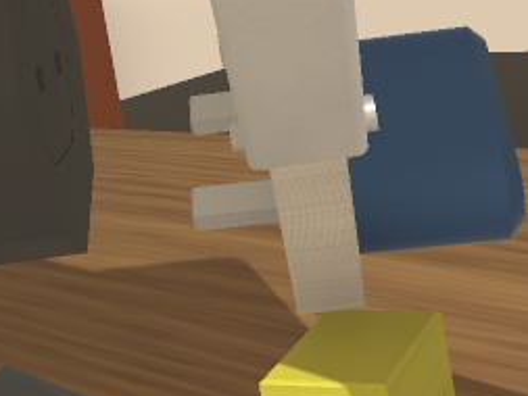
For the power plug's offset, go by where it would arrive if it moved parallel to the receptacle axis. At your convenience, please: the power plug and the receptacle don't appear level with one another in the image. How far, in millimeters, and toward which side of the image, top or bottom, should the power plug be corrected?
Toward the top, 20.9 mm

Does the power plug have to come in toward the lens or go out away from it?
out

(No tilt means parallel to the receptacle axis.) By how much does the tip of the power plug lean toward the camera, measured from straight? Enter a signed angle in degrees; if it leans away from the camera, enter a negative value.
-2.1°

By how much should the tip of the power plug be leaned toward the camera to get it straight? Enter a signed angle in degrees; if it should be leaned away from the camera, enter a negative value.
2.1°

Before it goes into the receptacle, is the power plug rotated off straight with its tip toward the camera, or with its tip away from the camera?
It's rotated with its tip away from the camera.

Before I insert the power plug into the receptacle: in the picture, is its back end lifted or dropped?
Dropped
